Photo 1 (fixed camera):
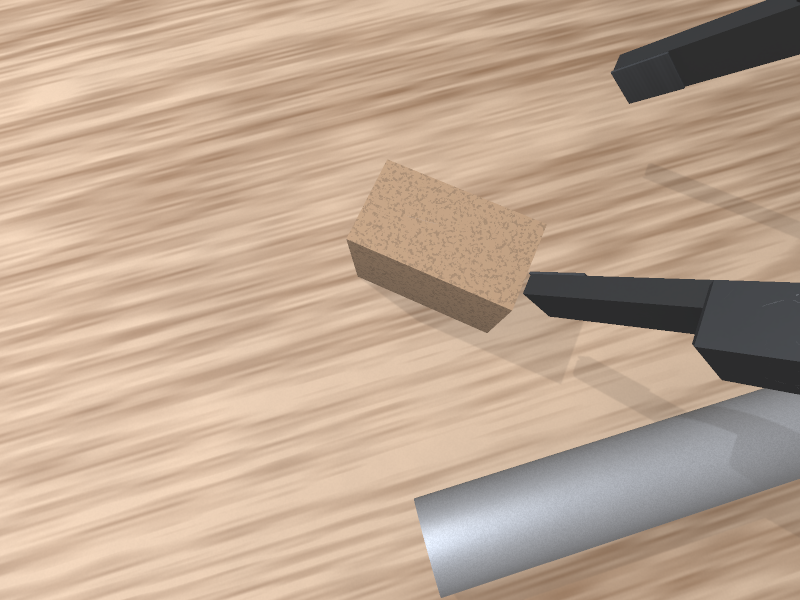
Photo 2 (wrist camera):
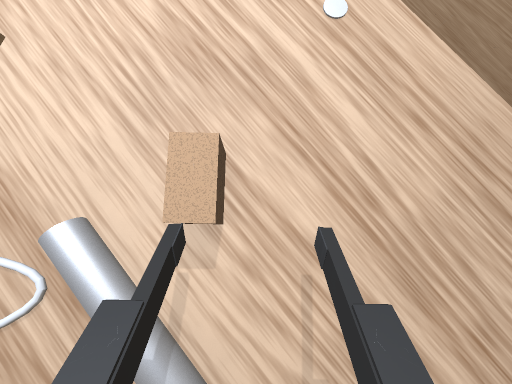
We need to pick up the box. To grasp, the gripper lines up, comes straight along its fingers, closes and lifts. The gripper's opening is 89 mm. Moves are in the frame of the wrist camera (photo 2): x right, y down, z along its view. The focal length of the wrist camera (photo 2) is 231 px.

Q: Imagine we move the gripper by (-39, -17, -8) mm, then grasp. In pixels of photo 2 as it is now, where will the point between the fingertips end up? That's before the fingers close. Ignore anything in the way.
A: (190, 211)

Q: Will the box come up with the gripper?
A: No.

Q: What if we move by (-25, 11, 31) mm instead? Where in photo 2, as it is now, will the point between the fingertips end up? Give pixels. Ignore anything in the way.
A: (220, 241)

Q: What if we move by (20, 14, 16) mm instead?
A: (277, 249)

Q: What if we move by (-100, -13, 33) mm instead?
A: (129, 211)

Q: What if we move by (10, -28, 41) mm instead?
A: (263, 193)

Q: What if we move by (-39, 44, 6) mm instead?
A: (195, 296)
